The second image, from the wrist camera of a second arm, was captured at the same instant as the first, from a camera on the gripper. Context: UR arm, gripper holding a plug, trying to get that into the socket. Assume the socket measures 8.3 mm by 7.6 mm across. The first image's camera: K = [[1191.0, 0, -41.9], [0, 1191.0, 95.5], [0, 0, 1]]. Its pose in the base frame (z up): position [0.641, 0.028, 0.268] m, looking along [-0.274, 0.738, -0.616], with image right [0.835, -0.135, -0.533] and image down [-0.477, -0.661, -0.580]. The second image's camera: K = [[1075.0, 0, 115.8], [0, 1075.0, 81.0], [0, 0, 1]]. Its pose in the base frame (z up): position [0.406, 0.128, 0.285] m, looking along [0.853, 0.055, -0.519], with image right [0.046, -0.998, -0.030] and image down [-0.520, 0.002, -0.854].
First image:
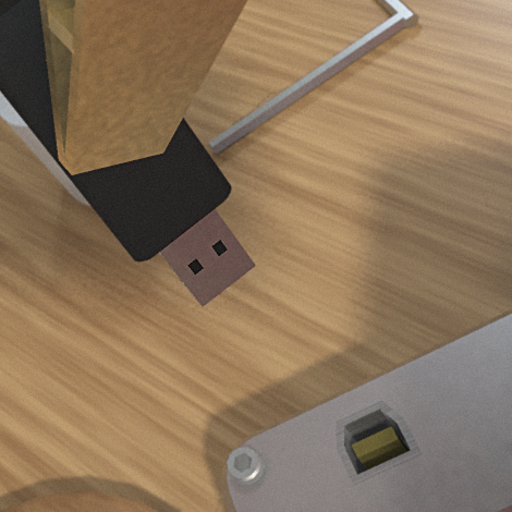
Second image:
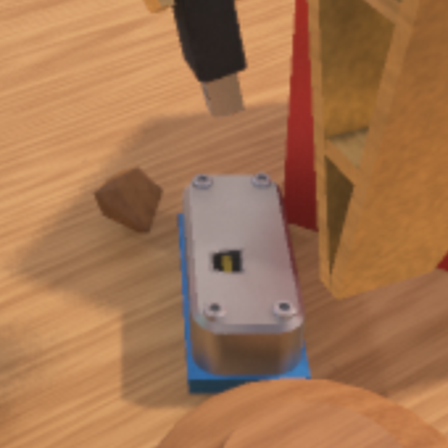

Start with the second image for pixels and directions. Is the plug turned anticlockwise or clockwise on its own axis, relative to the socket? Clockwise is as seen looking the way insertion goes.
anticlockwise
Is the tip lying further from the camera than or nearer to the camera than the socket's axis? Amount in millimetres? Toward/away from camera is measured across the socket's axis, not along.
nearer, 3 mm
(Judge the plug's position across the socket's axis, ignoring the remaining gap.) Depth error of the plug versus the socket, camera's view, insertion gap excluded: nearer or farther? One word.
nearer
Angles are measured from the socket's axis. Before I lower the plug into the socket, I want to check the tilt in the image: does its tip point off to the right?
Yes
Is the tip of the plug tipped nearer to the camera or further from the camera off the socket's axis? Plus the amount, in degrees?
further, 2°
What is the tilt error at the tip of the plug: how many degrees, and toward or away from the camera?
2° away from the camera
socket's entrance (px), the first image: (372, 439)
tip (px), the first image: (216, 272)
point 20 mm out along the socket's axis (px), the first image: (325, 380)
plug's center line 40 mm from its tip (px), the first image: (40, 36)
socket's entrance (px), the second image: (227, 261)
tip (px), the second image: (224, 107)
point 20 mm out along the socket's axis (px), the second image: (229, 199)
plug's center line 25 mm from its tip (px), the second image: (204, 14)
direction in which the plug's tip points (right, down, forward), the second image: [0.23, 0.83, 0.51]
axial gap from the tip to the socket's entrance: 49 mm
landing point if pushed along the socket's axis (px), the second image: (220, 268)
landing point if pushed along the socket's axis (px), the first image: (350, 435)
